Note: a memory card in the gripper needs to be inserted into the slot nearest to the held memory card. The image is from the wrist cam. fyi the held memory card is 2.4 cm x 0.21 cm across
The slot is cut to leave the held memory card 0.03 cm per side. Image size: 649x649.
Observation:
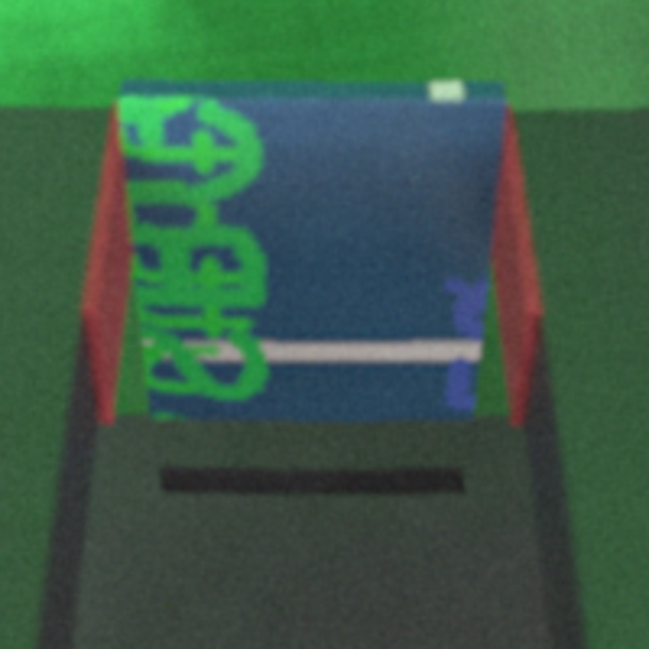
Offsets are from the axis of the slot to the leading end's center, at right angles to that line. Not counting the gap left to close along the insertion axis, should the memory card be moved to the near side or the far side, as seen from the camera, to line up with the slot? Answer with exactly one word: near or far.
far

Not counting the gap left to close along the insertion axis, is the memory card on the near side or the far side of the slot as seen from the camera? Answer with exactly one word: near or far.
near

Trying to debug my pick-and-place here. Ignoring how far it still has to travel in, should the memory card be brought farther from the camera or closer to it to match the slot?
Farther
